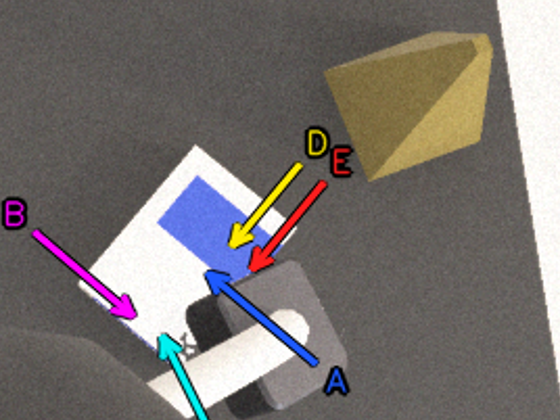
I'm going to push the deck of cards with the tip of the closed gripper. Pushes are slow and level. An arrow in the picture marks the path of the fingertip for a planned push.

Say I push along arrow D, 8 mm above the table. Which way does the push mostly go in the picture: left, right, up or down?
down

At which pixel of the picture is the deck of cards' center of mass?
(185, 257)

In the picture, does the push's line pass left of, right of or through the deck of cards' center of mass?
Right of it

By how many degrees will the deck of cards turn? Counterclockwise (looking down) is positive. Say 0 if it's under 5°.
-17
